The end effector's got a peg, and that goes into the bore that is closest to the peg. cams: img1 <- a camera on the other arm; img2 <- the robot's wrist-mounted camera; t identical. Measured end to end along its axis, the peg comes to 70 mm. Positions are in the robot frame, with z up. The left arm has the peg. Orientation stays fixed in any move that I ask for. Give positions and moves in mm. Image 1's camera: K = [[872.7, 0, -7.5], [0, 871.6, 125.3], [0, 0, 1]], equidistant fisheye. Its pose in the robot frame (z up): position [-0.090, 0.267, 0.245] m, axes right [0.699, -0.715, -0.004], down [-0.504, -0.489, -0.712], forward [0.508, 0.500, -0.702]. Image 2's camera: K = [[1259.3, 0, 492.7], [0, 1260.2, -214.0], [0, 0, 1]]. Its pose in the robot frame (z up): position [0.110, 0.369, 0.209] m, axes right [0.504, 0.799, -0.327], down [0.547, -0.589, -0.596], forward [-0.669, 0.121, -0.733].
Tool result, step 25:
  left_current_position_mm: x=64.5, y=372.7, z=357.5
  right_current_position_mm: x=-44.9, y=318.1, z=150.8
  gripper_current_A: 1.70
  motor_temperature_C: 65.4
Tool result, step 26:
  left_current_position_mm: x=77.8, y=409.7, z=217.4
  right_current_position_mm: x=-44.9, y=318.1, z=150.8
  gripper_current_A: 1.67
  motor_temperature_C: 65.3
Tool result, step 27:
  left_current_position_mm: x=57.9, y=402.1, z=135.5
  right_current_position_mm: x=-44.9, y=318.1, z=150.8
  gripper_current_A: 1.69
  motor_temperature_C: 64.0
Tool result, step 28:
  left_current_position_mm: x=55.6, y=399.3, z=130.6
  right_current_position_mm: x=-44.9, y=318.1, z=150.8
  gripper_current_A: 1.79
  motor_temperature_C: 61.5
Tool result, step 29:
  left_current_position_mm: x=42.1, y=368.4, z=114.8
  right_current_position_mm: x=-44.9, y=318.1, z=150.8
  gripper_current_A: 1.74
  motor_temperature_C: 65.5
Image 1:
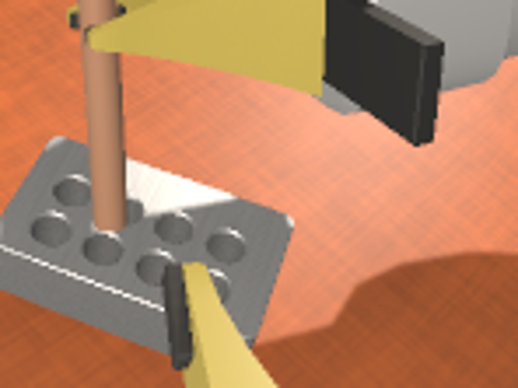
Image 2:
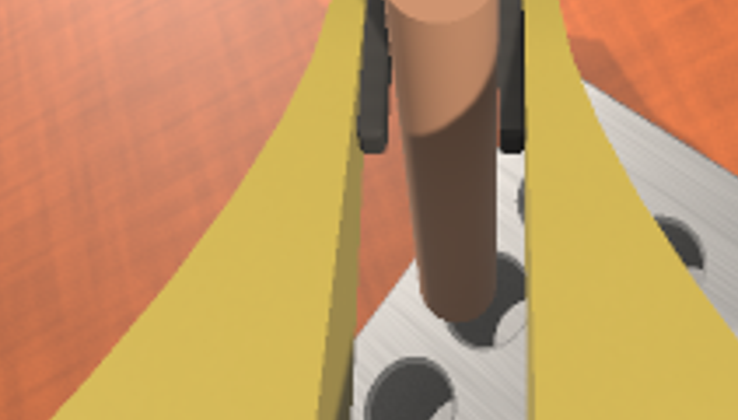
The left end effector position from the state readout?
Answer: x=42.1, y=368.4, z=114.8

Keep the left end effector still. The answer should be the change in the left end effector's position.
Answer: x=0.0, y=0.0, z=0.0
